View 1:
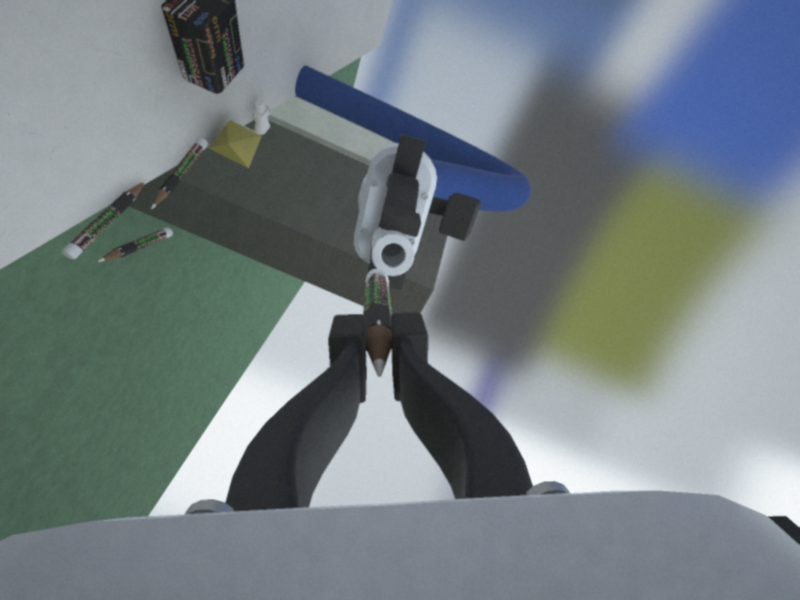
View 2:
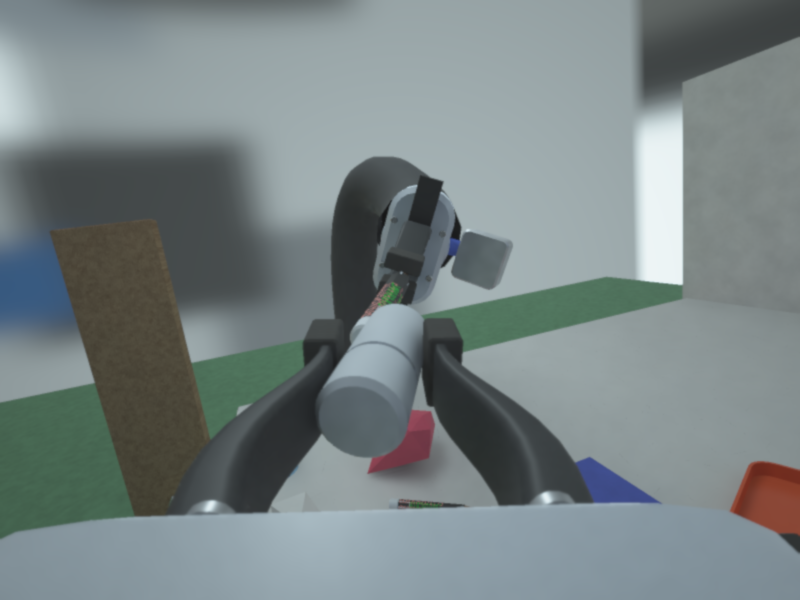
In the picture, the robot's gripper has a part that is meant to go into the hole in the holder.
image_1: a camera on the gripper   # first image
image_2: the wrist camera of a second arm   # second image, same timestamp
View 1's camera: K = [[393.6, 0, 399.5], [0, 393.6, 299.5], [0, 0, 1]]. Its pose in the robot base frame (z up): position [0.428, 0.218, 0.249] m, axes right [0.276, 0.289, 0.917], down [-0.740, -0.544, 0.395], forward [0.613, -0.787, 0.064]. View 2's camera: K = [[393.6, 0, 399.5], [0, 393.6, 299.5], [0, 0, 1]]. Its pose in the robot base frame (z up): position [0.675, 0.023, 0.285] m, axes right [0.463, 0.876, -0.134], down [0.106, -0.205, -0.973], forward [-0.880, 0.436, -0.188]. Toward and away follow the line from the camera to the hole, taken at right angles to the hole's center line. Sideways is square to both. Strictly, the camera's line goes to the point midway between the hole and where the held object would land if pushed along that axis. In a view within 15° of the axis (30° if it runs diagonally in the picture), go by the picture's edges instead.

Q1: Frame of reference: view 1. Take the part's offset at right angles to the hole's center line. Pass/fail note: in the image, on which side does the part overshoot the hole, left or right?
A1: Left
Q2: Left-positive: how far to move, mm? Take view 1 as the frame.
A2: -8.1 mm
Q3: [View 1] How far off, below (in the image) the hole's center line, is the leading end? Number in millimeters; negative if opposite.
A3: 10.9
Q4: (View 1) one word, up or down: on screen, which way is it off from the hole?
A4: down
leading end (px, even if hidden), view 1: (377, 279)
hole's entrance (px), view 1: (393, 255)
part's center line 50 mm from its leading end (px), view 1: (377, 311)
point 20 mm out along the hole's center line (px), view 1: (395, 263)
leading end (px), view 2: (363, 339)
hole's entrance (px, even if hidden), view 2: (397, 333)
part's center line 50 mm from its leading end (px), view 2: (390, 296)
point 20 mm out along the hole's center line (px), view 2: (406, 312)
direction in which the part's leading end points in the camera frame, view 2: [-0.16, 0.31, -0.94]
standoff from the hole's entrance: 4.3 mm
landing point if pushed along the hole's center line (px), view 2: (360, 344)
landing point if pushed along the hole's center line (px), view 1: (376, 277)
